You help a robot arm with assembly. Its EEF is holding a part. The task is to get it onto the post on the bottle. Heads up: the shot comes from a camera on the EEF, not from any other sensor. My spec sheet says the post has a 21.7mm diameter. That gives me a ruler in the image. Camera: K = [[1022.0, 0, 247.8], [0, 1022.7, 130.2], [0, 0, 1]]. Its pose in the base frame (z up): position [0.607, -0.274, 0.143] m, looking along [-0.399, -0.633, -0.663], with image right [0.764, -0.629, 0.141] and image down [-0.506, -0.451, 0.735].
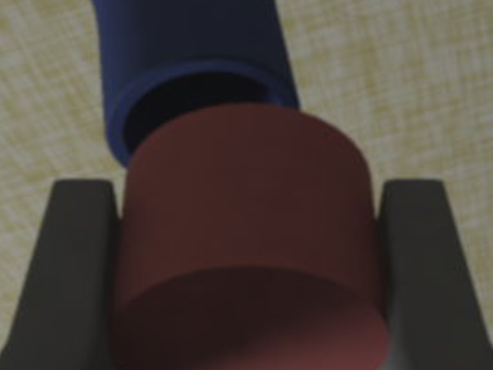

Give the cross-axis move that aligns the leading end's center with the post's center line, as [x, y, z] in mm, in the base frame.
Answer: [-3.3, 1.4, 0.0]

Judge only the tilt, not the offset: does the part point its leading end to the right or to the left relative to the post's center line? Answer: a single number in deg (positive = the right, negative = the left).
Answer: 8

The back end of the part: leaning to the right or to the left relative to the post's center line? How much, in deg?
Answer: left, 8°

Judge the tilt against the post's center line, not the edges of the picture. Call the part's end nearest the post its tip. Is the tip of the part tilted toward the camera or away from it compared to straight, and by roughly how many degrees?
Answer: Away from the camera, 2°

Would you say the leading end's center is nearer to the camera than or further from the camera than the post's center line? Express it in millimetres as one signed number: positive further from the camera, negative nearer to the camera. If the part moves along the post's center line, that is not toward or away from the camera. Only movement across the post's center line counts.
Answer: -0.7

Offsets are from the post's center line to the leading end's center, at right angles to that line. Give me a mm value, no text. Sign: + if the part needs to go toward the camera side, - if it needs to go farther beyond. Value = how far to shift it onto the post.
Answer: -0.7

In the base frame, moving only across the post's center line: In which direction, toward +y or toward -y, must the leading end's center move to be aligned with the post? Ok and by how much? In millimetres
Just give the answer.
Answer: +y, 1.4 mm

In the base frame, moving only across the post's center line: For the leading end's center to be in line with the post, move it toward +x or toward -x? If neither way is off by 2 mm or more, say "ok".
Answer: -x

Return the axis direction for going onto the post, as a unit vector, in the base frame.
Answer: [0.00, 0.00, -1.00]
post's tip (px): (204, 129)
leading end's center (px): (248, 188)
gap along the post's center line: 9.6 mm
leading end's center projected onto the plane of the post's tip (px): (235, 119)
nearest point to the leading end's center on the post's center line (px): (214, 198)
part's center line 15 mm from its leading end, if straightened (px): (271, 313)
